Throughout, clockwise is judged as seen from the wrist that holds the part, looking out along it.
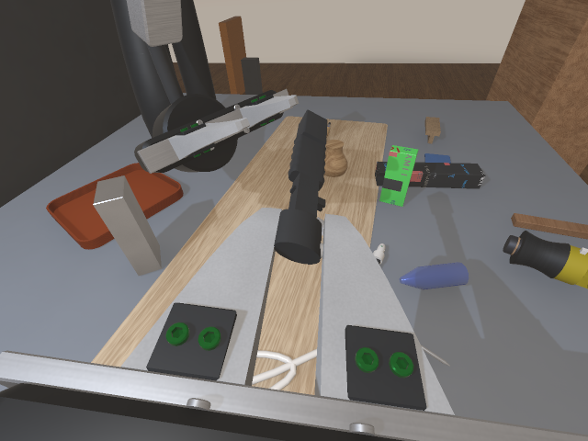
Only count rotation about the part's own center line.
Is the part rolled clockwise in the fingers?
Yes
